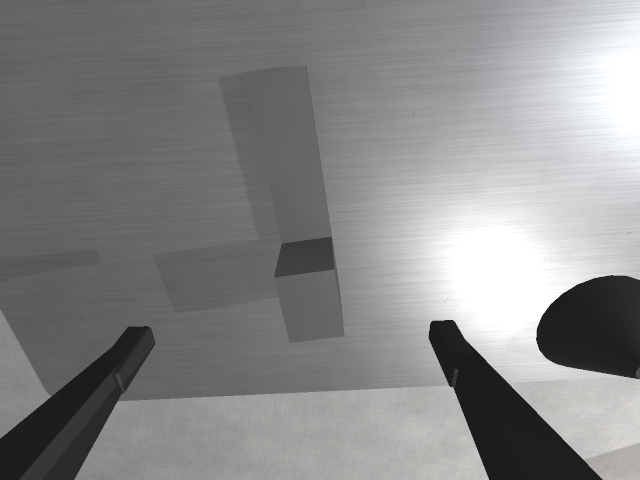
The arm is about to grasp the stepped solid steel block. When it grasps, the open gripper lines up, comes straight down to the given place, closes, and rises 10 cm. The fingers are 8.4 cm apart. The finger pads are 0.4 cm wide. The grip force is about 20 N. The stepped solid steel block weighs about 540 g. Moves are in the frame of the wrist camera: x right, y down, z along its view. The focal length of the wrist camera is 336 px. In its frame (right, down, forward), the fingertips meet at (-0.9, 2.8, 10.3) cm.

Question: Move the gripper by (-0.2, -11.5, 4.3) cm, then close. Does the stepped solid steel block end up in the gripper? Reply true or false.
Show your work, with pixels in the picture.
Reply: Open fingertips: (198, 41) and (392, 36)
Their height above the table: 0.8 cm
Way in: clear.
Between the pads: nothing. They close 0.9 cm to the side of it.
Answer: false
